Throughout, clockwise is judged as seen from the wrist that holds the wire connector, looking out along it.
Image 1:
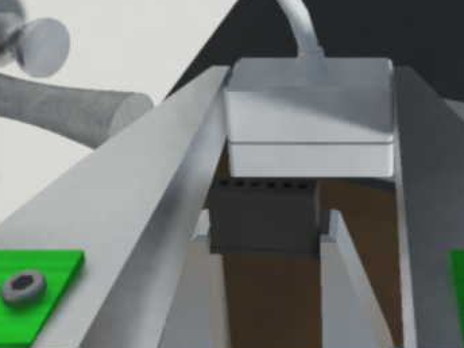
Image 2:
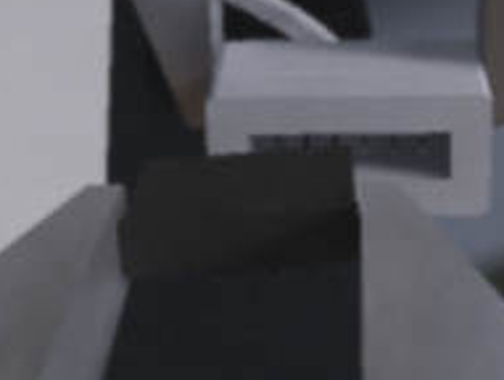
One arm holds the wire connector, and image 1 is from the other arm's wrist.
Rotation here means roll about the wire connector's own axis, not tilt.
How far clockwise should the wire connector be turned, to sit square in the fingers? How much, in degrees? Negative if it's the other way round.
+4
